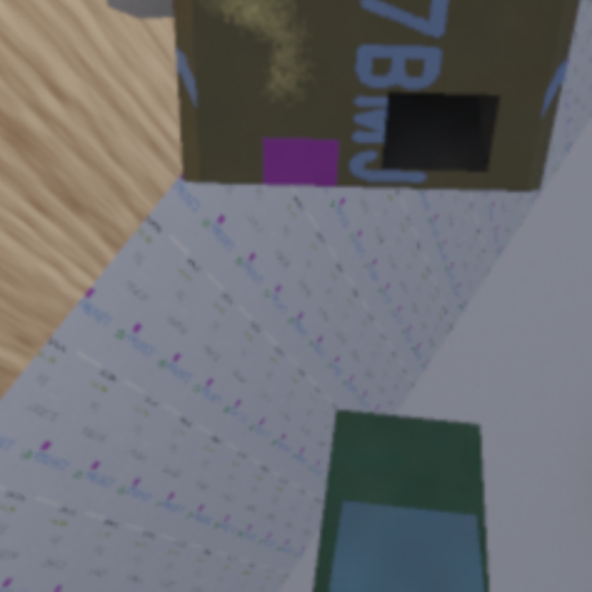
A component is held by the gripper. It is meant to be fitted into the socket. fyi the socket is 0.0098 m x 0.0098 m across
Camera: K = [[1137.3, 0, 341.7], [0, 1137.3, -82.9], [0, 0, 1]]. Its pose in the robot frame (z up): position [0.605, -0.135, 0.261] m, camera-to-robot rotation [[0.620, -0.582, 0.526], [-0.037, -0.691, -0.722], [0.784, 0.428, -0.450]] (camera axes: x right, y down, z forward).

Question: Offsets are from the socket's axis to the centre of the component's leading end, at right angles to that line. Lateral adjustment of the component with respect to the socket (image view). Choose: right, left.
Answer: Right
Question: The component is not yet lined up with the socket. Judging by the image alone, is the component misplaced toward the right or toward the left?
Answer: Toward the left
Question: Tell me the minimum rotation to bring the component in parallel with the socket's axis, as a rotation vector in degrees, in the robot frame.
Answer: [14, 4, 16]
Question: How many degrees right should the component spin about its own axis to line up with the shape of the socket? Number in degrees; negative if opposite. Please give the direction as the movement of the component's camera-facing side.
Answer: 0
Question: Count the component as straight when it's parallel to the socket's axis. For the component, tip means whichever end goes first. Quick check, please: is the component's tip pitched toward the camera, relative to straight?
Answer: No
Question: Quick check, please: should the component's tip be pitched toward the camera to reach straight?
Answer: Yes
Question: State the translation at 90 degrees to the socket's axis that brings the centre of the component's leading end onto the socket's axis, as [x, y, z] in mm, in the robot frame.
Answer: [2.9, -0.1, 3.7]
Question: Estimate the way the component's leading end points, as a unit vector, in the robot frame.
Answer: [0.70, -0.53, -0.48]
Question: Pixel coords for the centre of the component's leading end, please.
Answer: [403, 473]
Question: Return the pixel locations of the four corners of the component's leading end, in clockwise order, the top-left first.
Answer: [339, 409], [476, 423], [465, 537], [332, 522]
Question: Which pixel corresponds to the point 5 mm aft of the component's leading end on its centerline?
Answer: [400, 531]
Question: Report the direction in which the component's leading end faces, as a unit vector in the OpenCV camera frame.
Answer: [0.08, -0.25, 0.97]
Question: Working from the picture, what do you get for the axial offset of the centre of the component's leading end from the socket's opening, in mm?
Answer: 31.1 mm
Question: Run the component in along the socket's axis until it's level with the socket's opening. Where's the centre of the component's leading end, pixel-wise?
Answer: [386, 133]
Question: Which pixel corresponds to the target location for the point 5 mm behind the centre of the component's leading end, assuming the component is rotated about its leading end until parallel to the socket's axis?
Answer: [406, 550]
